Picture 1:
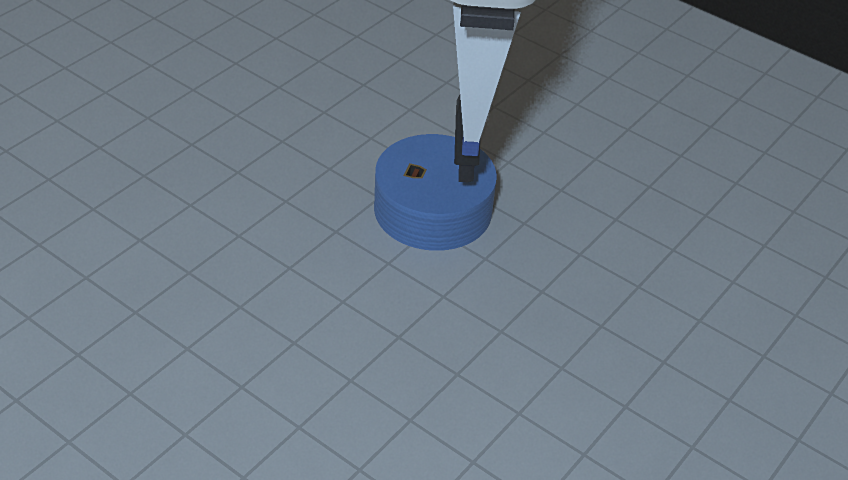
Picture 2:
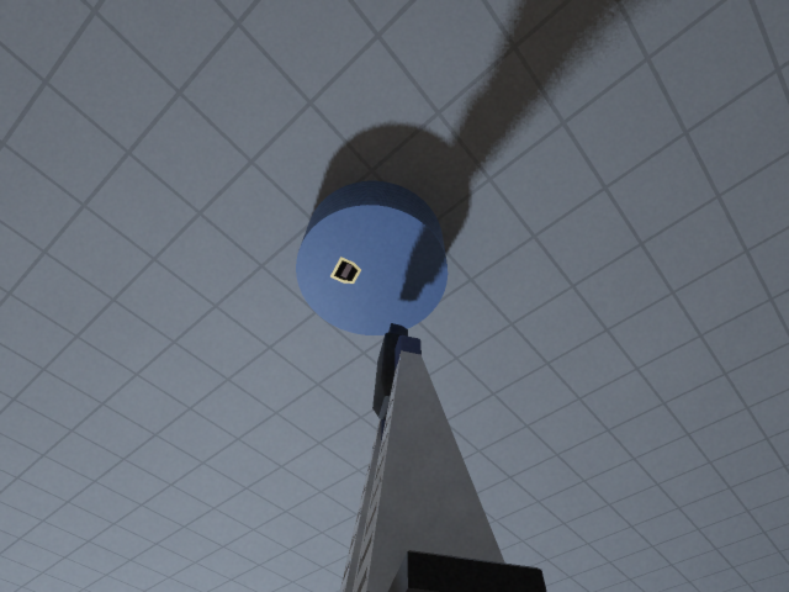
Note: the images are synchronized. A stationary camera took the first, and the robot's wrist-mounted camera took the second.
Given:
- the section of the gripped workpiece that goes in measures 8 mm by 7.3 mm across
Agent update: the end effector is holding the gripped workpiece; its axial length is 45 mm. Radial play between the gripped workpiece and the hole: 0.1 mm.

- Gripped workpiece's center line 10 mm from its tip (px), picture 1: (466, 160)
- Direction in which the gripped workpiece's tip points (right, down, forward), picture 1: [-0.01, 0.78, 0.62]
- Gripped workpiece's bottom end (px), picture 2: (397, 332)
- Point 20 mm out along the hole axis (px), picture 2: (341, 300)
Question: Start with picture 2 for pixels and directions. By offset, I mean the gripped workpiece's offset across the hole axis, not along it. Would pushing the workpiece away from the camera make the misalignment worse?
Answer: Yes
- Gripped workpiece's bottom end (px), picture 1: (466, 177)
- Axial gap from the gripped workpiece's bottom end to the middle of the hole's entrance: 0.012 m
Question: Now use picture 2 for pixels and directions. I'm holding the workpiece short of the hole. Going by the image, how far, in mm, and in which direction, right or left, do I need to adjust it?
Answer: 22 mm, left
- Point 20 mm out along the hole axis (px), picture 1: (417, 140)
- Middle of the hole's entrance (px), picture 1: (415, 171)
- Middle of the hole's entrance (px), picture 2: (346, 271)
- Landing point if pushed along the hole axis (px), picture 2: (397, 315)
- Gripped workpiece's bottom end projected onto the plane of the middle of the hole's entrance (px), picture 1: (464, 196)
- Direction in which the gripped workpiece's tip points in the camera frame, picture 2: [0.02, -0.48, 0.88]
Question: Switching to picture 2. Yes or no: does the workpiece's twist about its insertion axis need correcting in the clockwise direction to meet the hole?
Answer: Yes
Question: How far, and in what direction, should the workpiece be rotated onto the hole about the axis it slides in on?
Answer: 14 degrees clockwise
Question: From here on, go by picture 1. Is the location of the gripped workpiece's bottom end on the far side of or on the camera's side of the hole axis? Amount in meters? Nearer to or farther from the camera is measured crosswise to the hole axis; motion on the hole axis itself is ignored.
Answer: Camera's side, 0.015 m
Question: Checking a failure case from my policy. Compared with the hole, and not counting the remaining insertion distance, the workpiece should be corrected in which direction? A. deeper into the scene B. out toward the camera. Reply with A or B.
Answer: A
